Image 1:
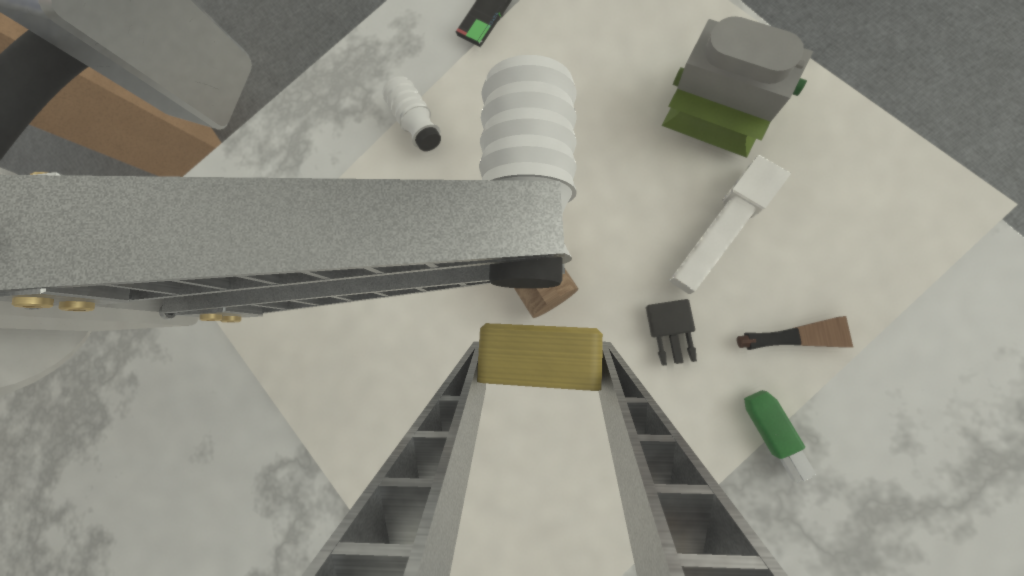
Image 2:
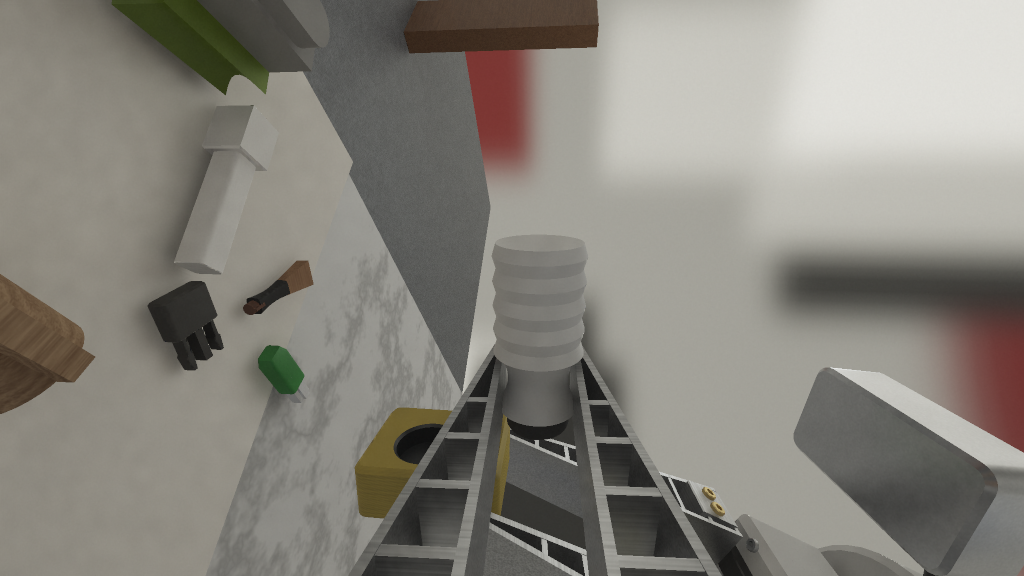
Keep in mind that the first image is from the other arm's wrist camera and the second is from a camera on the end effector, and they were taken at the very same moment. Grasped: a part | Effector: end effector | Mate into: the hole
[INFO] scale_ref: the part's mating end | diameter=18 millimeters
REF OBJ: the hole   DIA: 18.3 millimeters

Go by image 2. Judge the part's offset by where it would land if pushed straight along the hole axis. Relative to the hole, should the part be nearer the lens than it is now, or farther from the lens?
Farther
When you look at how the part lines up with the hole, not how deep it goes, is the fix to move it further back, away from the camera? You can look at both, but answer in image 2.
Yes
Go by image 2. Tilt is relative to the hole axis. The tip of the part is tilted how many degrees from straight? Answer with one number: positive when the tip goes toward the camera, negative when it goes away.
-2°
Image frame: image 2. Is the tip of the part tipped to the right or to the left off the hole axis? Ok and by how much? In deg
1 degree right
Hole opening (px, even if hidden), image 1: (536, 327)
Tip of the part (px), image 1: (525, 283)
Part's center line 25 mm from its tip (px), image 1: (527, 186)
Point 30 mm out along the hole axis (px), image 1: (540, 236)
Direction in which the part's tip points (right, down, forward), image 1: [-0.02, 0.99, -0.14]
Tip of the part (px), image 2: (537, 421)
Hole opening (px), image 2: (427, 442)
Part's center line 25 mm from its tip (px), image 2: (538, 343)
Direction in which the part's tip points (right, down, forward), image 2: [0.00, 0.96, 0.29]
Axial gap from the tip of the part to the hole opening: 9.7 mm
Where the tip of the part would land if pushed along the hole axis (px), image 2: (536, 449)
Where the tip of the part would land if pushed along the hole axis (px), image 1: (523, 323)
